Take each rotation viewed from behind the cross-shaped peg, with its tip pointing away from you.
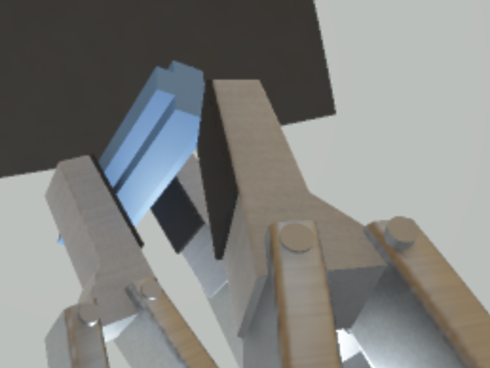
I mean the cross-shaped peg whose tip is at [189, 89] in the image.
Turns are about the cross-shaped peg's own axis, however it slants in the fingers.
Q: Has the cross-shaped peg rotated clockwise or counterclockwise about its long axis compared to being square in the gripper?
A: counterclockwise

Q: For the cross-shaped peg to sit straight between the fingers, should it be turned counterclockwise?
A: no
